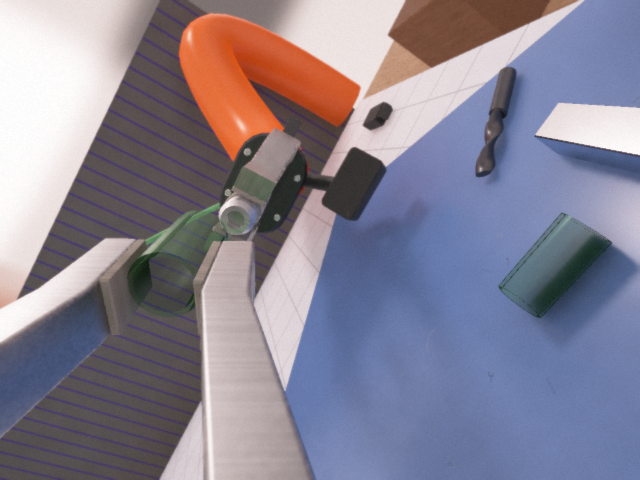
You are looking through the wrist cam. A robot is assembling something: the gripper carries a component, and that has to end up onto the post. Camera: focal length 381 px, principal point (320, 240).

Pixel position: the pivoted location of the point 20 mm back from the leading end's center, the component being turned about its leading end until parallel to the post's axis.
(184, 252)
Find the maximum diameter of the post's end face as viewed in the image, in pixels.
30
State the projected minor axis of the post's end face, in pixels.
28
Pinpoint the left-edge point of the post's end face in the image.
(220, 220)
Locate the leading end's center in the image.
(201, 236)
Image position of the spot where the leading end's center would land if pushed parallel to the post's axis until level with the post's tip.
(217, 219)
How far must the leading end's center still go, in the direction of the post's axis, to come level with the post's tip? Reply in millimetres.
Can't tell exactly when looking along the axis: probably 14 to 32 mm. A look from the side would help.
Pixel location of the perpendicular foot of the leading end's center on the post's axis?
(222, 236)
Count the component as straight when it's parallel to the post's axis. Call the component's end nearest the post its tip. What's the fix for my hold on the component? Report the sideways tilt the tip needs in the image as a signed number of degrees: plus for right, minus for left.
-1.6°
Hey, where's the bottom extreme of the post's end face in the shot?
(235, 234)
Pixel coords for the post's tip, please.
(235, 219)
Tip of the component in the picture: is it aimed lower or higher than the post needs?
higher
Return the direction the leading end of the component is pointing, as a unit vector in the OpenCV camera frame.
[-0.03, -0.36, 0.93]
